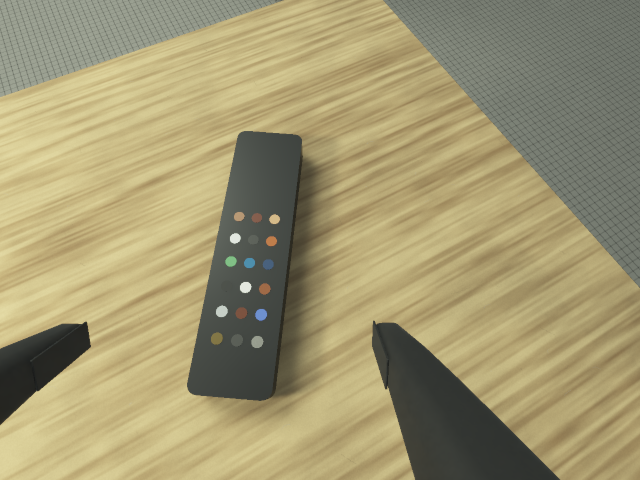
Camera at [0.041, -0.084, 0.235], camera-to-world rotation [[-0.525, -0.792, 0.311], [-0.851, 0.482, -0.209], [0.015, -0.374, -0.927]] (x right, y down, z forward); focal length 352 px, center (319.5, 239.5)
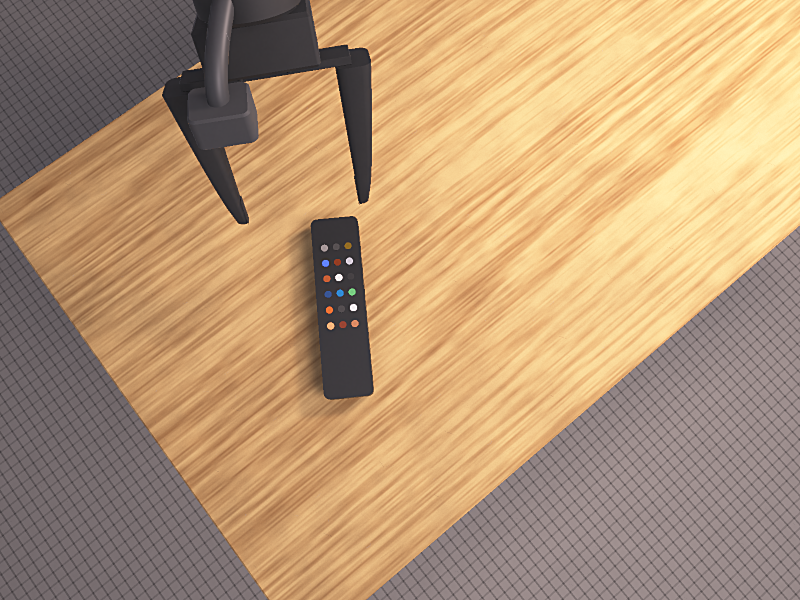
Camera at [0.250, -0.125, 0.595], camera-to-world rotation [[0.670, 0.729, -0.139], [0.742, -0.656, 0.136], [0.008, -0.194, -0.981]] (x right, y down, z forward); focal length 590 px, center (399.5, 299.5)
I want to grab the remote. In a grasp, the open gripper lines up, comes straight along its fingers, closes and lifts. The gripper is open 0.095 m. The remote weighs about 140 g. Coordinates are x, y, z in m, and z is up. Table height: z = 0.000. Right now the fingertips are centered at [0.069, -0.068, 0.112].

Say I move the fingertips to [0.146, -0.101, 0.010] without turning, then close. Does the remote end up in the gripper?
Yes

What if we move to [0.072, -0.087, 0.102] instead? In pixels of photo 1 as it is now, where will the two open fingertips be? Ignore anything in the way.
[153, 302] and [404, 302]

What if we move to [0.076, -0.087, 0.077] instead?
[172, 307] and [384, 307]
